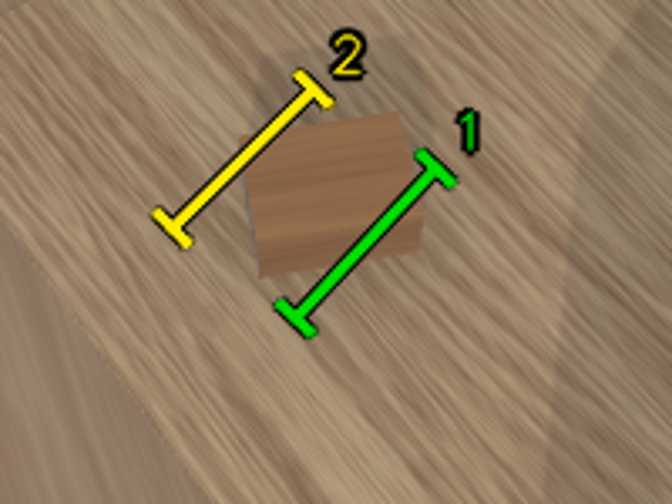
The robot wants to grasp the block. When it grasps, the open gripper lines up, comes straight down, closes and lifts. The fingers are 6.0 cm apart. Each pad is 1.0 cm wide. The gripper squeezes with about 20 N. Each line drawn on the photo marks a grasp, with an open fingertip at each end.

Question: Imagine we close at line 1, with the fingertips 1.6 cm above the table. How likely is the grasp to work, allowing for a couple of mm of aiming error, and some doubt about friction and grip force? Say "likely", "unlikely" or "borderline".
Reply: unlikely
